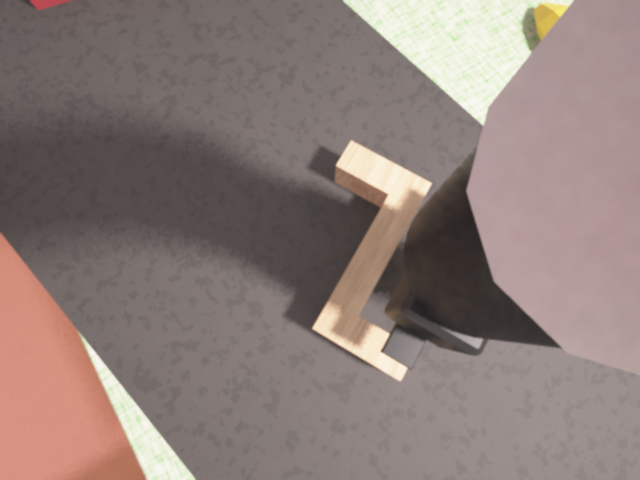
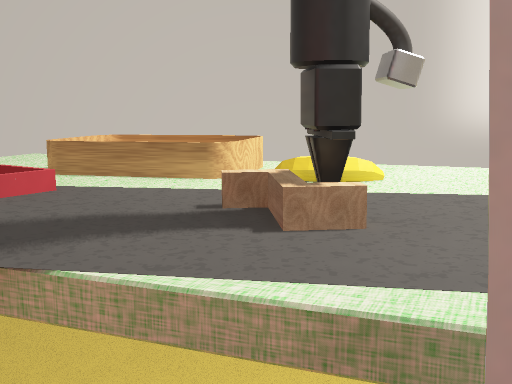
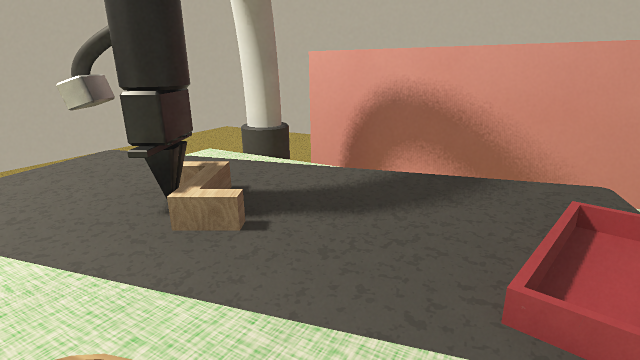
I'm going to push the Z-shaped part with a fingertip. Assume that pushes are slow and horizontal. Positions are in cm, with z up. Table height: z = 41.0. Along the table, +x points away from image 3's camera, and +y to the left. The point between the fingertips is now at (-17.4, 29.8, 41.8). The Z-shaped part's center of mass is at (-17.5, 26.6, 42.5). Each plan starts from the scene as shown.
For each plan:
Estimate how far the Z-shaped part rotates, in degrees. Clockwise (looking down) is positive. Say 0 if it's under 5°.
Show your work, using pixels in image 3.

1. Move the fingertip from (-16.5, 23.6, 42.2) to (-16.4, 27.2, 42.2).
Center of mass: (204, 191)
Path: (238, 189) to (202, 189)
Looking along the push, its line passes 1.1 cm right of the center of mass.
Pushing on the right turns it counterclockwise.
Answer: -9

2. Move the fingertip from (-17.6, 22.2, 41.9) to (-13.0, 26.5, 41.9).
Center of mass: (204, 191)
Path: (251, 196) to (218, 182)
Looking along the push, its line passes 3.2 cm right of the center of mass.
Pushing on the right turns it counterclockwise.
Answer: -13

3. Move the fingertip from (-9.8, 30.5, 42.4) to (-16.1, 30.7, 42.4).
Center of mass: (204, 191)
Path: (190, 169) to (167, 187)
Looking along the push, its line passes 4.2 cm right of the center of mass.
Pushing on the right turns it counterclockwise.
Answer: -23
